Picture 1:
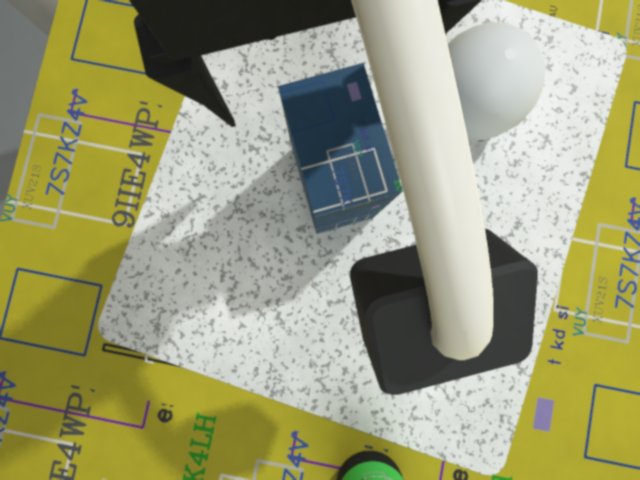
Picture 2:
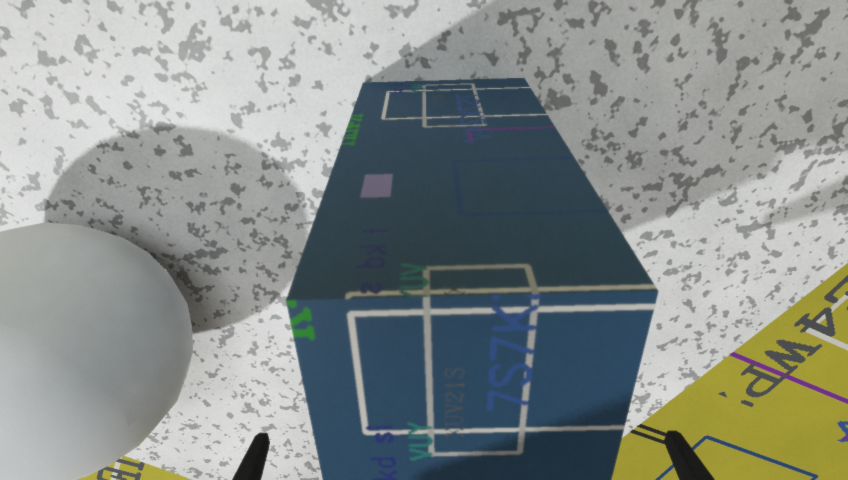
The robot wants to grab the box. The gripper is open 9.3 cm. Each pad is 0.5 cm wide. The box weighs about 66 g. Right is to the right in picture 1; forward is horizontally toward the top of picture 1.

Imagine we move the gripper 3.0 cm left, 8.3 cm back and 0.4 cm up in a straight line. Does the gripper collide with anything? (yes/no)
yes
